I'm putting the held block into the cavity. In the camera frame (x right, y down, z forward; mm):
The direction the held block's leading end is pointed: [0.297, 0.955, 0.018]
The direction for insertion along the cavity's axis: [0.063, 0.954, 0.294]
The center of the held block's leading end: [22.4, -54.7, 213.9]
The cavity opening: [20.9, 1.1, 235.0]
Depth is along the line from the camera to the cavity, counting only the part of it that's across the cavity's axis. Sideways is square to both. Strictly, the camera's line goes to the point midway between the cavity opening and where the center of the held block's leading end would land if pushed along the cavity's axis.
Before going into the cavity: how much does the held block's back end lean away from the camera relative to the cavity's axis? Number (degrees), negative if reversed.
14.6
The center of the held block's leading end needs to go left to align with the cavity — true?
Yes
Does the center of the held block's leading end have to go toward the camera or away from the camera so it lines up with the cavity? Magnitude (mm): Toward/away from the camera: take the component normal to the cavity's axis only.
Away, 3 mm
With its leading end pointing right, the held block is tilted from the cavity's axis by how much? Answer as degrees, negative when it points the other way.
15.1
